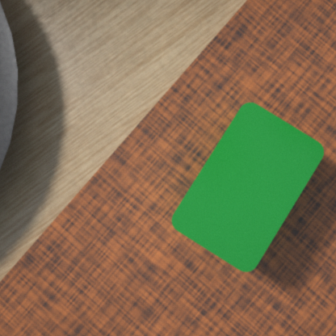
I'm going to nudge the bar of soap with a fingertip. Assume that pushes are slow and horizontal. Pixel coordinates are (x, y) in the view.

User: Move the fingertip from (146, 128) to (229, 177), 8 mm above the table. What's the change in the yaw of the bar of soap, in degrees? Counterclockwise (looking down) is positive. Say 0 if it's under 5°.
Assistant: 0
